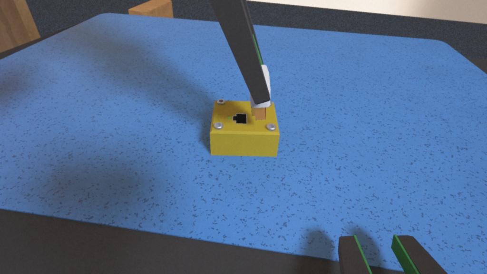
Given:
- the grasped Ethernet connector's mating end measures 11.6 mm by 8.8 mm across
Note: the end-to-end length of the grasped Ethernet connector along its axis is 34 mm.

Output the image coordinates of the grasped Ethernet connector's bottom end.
(260, 113)
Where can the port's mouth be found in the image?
(241, 118)
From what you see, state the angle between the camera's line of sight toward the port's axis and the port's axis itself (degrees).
56
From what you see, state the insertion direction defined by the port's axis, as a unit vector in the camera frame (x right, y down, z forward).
[-0.04, 0.79, 0.61]
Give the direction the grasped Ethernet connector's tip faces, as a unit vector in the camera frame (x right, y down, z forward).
[0.06, 0.57, 0.82]
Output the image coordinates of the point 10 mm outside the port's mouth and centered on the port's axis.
(241, 106)
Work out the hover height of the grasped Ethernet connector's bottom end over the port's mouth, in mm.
13.1
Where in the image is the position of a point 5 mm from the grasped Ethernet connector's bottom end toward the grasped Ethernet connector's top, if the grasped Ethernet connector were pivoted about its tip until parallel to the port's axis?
(260, 106)
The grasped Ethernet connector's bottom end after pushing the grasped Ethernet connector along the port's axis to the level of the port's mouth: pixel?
(258, 129)
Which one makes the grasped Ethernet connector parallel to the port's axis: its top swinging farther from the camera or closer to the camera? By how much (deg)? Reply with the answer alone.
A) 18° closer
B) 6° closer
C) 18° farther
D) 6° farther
C
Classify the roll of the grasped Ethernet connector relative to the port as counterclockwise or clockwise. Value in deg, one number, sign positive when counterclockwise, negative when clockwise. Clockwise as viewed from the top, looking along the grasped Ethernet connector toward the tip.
0
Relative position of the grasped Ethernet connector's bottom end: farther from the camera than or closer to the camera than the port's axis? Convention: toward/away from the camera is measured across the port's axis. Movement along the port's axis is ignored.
Closer
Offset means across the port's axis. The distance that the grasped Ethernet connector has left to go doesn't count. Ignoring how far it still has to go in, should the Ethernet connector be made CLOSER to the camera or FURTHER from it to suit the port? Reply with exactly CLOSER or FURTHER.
FURTHER
